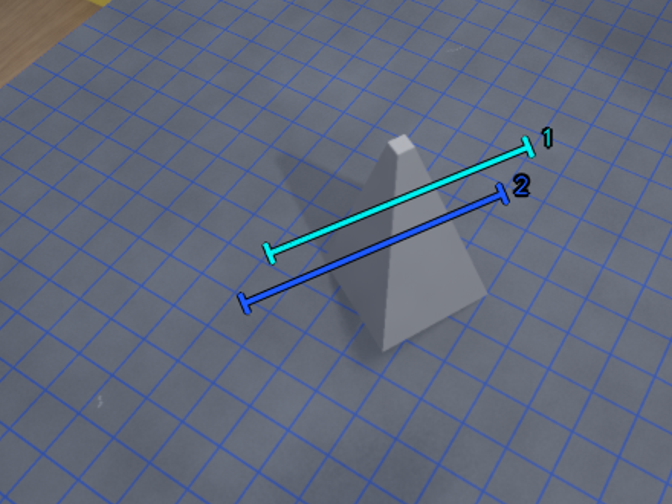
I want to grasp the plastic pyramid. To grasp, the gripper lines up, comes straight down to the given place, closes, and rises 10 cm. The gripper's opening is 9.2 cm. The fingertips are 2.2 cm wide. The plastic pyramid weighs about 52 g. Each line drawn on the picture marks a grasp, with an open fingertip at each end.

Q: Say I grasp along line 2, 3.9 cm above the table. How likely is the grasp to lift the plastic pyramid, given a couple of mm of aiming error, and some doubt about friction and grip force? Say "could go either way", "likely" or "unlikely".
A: likely
